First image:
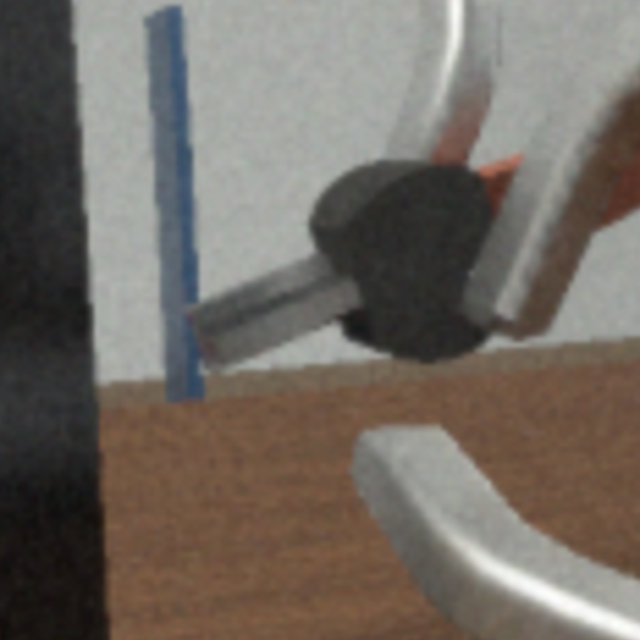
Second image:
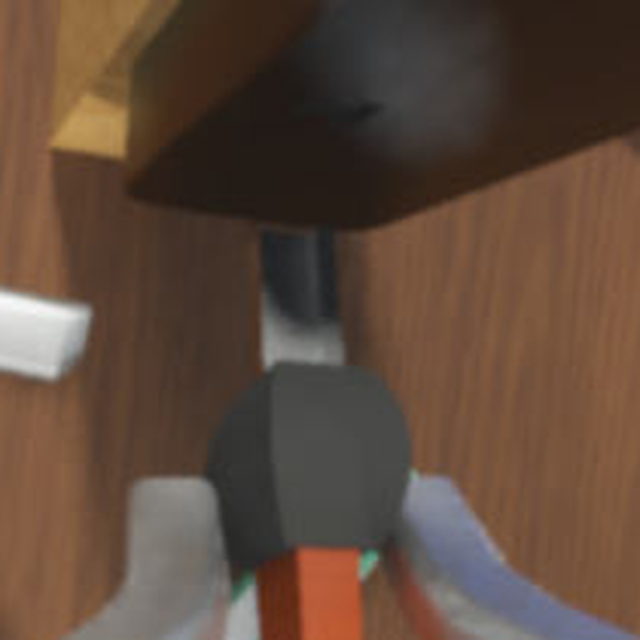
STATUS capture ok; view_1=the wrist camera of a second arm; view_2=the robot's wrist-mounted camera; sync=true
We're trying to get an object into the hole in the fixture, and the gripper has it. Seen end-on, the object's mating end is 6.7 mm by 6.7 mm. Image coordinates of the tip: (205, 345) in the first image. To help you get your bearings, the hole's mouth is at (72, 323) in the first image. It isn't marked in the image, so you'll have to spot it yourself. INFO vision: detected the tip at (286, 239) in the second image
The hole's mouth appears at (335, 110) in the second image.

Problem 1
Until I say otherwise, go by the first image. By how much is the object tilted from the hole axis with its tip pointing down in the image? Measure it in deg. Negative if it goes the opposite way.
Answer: +17
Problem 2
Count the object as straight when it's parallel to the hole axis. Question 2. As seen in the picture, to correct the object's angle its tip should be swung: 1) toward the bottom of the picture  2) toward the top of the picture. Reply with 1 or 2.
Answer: 2
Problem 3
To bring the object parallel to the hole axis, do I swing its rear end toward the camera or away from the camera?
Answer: Away
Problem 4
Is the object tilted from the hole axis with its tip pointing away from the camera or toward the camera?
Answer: Away
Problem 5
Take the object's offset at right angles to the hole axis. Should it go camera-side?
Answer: No.
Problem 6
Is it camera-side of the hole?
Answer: Yes.
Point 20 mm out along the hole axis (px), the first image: (276, 306)
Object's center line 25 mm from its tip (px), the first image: (432, 248)
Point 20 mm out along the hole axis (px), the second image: (318, 326)
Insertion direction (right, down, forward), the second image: [0.08, -1.00, 0.02]
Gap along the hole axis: 11.9 mm
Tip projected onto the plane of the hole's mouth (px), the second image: (297, 113)
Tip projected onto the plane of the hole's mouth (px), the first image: (80, 357)
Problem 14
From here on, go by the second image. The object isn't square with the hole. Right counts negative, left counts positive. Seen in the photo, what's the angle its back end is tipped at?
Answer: -7°
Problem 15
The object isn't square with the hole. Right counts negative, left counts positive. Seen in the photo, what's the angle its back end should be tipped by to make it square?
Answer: 7°
